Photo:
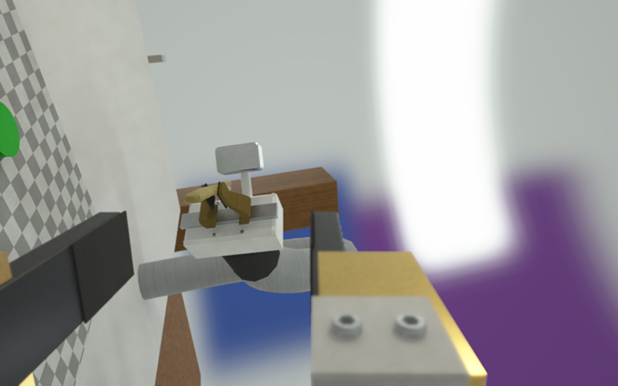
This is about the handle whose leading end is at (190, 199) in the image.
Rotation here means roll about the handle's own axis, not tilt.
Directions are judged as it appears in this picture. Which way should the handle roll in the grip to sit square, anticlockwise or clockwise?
anticlockwise
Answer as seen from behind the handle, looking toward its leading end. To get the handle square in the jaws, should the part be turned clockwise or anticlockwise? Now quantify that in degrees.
clockwise, 5.5°
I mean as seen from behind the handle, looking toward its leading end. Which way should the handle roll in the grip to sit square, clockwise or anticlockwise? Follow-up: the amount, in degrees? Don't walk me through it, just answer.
clockwise, 5.5°
